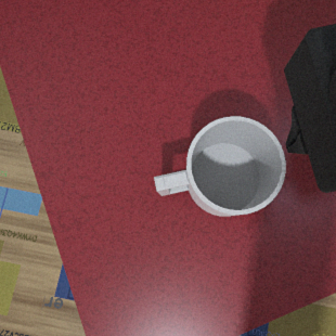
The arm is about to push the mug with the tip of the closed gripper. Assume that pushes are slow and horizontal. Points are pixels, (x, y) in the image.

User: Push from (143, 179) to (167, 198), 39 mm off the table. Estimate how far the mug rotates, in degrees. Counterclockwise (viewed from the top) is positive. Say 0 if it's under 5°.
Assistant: 19
